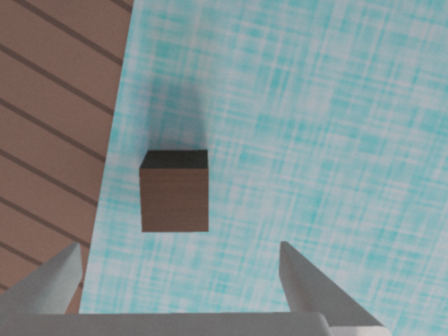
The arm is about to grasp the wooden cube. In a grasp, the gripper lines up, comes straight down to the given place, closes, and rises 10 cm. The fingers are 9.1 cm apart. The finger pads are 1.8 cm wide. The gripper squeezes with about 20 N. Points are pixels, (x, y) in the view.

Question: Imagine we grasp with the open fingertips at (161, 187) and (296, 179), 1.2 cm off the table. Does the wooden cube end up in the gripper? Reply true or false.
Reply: false
